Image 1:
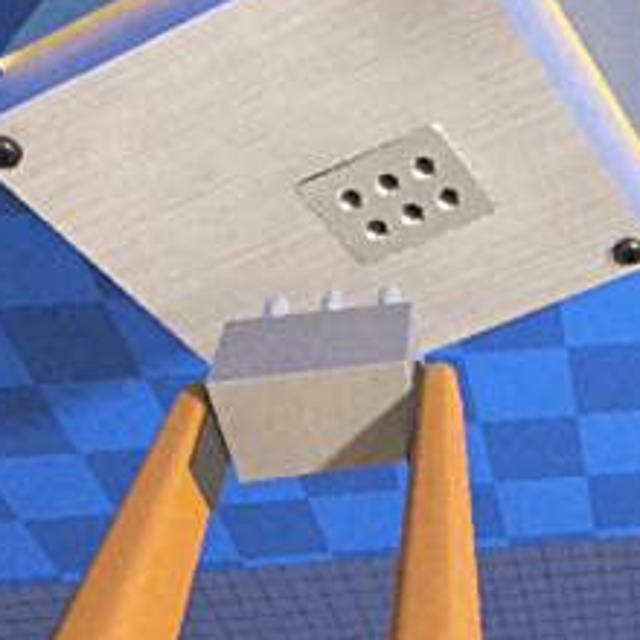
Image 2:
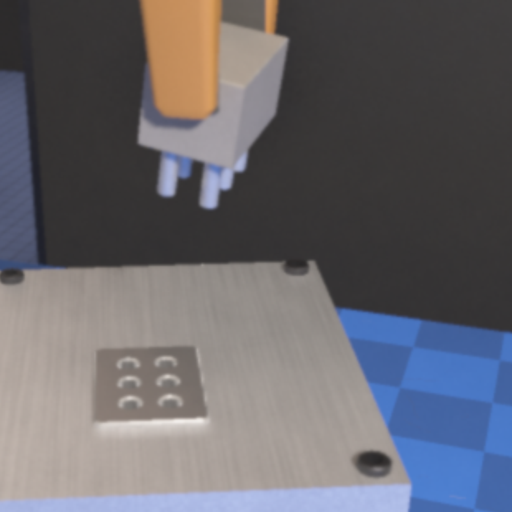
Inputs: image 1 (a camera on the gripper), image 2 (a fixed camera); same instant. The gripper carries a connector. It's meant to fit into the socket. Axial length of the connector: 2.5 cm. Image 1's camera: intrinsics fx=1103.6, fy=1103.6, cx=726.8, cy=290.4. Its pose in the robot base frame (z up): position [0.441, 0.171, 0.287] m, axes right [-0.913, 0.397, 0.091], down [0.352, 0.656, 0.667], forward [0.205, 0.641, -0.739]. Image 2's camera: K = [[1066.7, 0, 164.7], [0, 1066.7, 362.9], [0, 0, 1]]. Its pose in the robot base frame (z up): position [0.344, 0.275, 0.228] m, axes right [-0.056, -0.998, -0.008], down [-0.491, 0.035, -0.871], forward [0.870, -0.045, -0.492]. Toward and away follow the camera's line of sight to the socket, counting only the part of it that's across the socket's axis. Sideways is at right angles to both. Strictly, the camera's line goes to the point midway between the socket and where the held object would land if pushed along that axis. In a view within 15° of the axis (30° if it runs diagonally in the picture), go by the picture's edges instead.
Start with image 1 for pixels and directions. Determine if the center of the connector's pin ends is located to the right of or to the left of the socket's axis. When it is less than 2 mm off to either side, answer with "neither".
Left
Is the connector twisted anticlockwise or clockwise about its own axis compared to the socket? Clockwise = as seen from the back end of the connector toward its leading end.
Clockwise
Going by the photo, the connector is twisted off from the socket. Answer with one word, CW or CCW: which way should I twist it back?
CCW
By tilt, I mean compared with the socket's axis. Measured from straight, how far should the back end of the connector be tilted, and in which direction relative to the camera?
10°, away from the camera
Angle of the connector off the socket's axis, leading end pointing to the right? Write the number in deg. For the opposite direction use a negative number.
-2
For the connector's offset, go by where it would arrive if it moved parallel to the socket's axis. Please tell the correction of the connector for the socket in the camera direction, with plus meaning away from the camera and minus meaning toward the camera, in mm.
+9.6 mm
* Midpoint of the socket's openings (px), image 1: [399, 198]
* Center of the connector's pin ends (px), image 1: [339, 320]
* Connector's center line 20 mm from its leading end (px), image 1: [324, 402]
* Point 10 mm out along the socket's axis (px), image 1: [392, 232]
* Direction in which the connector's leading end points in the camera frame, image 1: [-0.19, -0.54, 0.82]
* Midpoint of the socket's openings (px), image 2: [148, 381]
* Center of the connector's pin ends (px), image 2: [202, 178]
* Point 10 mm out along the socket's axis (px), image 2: [148, 339]
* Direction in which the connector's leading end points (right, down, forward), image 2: [-0.10, 0.79, 0.61]
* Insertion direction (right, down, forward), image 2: [0.01, 0.87, 0.49]
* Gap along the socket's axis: 44.5 mm
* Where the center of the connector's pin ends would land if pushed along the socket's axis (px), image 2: [200, 387]
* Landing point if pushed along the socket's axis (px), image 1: [380, 151]
